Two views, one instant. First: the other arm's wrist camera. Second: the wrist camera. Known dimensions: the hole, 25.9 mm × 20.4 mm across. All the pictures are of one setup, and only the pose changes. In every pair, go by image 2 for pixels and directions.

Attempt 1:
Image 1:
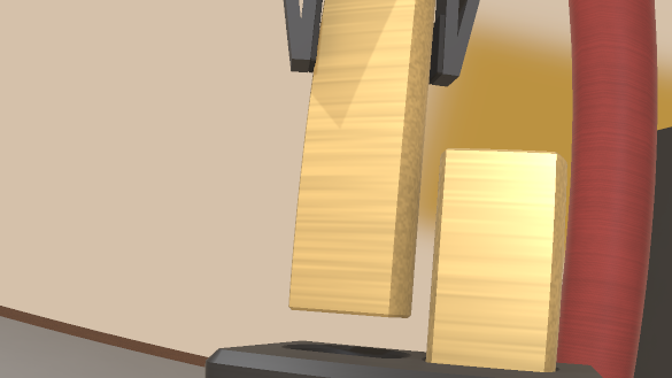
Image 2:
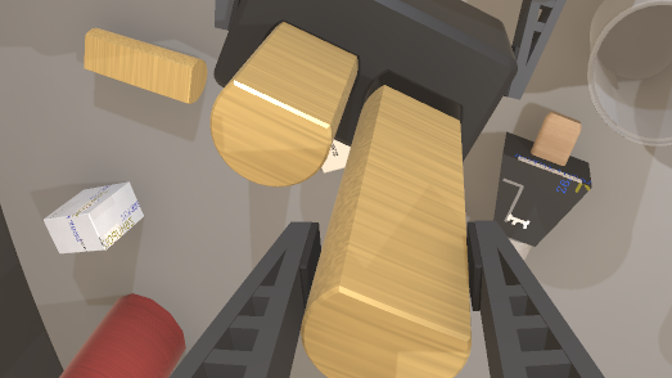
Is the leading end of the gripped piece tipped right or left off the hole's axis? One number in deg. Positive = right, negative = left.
0

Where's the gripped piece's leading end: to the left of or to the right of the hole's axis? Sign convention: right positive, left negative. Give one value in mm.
-0.1
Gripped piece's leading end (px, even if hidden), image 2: [409, 125]
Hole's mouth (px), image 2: [411, 112]
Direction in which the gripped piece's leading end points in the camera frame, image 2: [0.04, -0.42, 0.91]

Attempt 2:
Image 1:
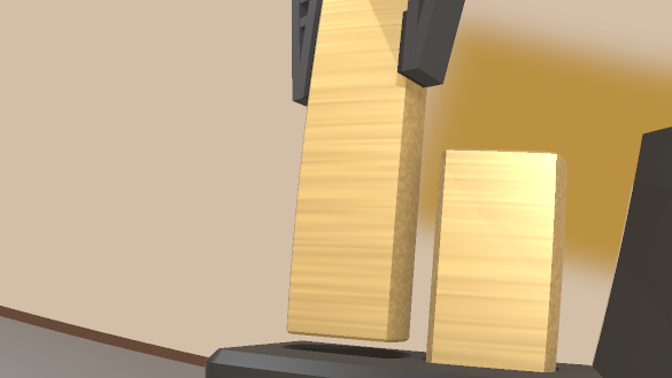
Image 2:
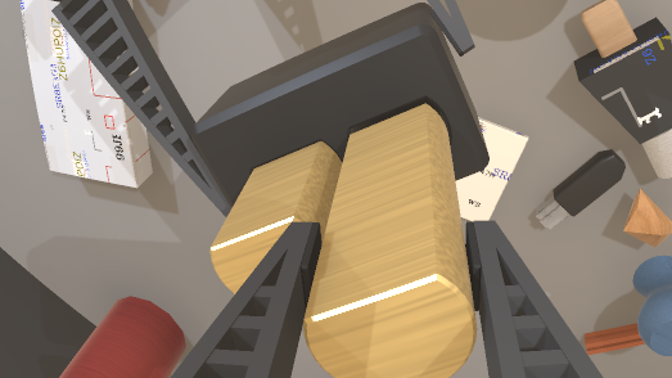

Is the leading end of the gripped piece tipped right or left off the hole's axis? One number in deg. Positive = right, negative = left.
0

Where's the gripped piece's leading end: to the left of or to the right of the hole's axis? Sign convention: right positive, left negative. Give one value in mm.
0.0
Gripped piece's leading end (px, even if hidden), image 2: [399, 143]
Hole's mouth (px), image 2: [399, 138]
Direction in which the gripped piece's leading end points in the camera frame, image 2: [-0.01, -0.34, 0.94]

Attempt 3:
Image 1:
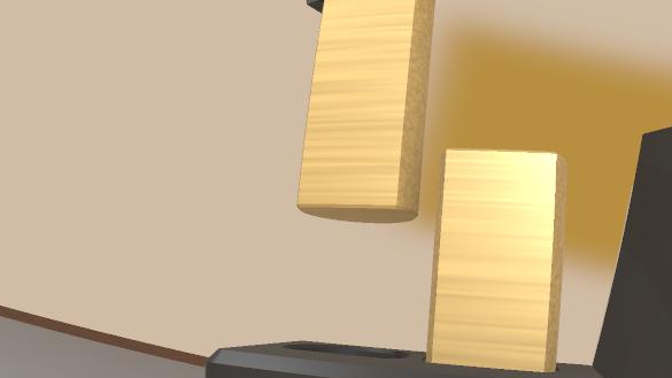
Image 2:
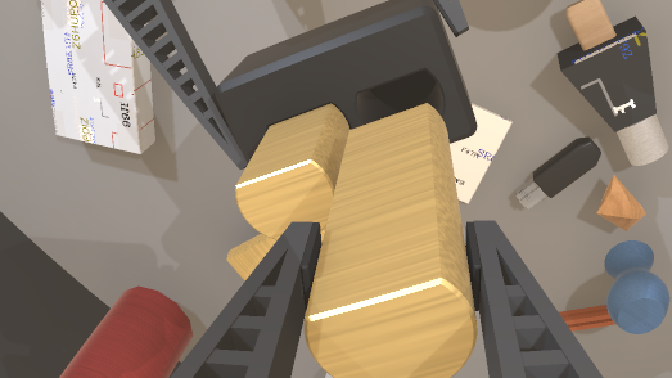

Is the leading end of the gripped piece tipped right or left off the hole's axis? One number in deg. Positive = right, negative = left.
0

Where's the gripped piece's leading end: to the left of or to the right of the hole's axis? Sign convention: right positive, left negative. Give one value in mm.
0.0
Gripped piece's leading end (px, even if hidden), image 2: [398, 141]
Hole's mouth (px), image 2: [399, 104]
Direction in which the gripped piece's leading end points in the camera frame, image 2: [-0.01, -0.35, 0.94]

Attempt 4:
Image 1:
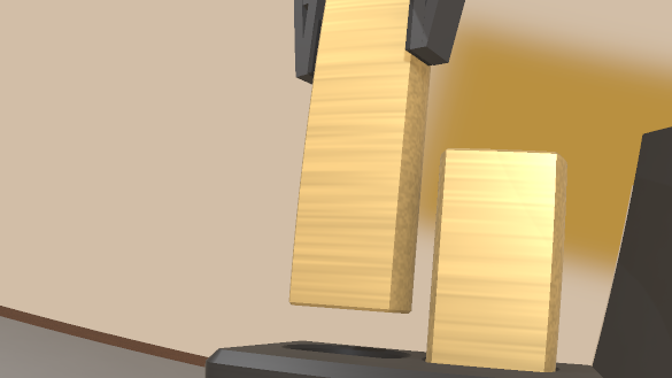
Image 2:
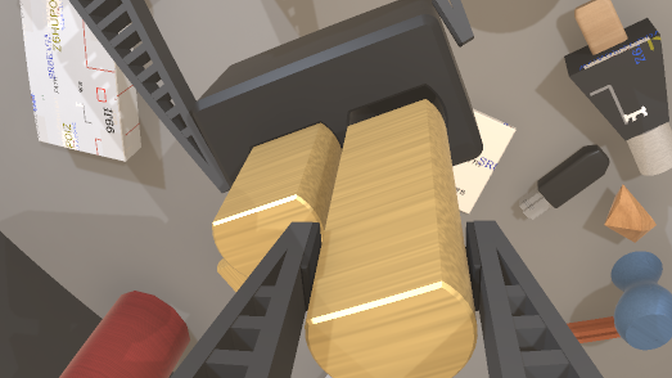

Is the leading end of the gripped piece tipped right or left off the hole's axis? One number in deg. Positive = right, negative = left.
0

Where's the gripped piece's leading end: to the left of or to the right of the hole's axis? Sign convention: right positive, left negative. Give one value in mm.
-0.1
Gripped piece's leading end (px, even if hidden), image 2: [396, 136]
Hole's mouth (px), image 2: [397, 124]
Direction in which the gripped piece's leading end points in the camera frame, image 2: [-0.02, -0.37, 0.93]

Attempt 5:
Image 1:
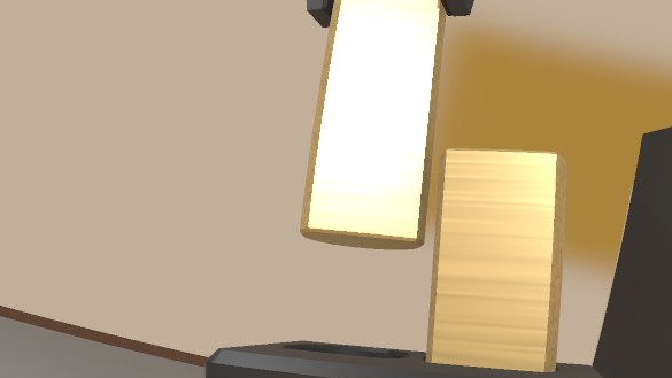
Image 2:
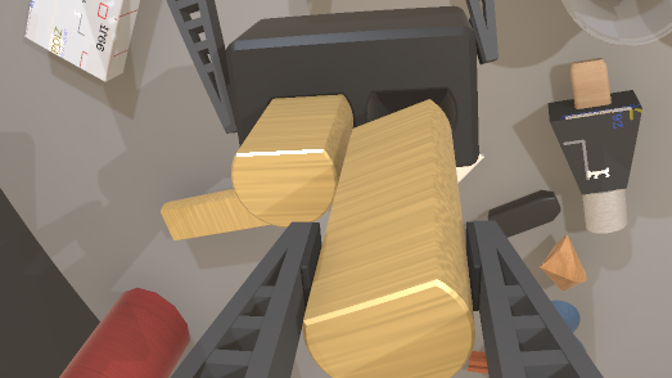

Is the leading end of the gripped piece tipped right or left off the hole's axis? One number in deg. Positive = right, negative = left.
1

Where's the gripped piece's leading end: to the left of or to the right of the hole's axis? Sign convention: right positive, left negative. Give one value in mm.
-2.4
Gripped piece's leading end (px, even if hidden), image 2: [401, 138]
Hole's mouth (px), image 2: [411, 115]
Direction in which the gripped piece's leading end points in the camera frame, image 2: [0.00, -0.36, 0.93]

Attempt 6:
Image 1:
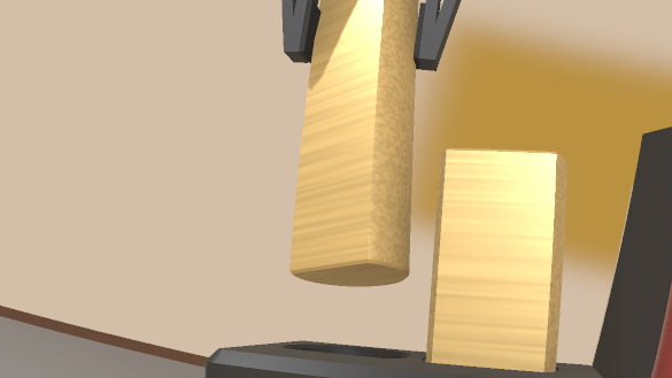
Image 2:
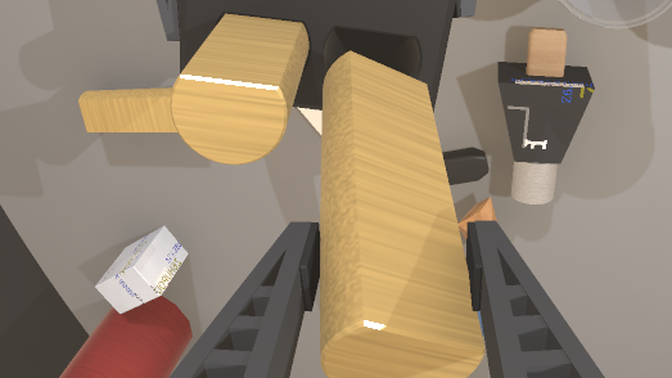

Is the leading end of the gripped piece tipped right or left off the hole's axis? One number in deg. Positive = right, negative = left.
-4

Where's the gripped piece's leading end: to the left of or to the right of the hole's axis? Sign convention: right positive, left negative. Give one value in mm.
1.1
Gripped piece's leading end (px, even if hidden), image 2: [374, 89]
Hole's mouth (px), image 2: [371, 59]
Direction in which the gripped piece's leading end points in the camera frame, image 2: [-0.11, -0.59, 0.80]
